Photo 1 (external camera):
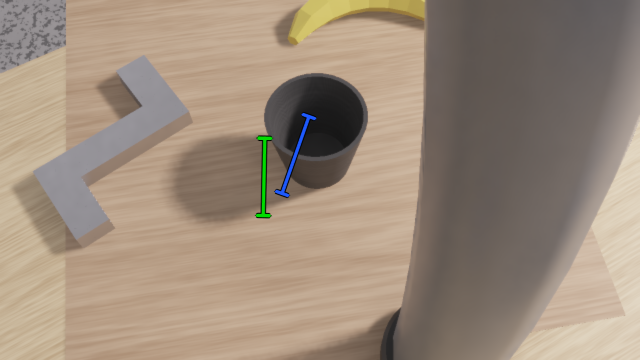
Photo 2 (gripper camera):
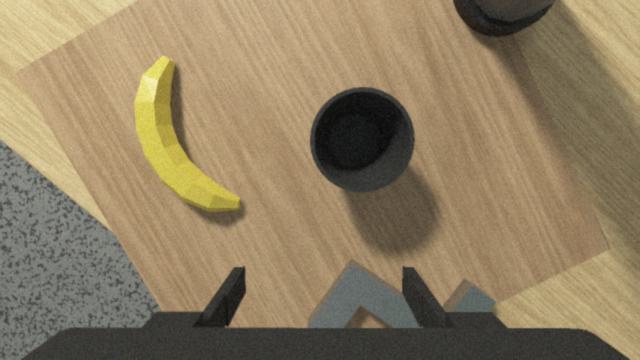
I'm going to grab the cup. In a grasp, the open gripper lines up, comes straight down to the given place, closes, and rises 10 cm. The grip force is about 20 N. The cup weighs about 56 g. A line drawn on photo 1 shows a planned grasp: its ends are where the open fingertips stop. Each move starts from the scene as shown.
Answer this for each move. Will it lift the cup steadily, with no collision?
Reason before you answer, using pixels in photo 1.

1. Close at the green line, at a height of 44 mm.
Open fingertips: (264, 138) and (263, 215)
Way in: a finger hits the cup at (264, 119).
Answer: No

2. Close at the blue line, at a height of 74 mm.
Open fingertips: (282, 193) and (308, 116)
Way in: clear.
Between the pads: nothing. They close 3 mm short of it.
Answer: No
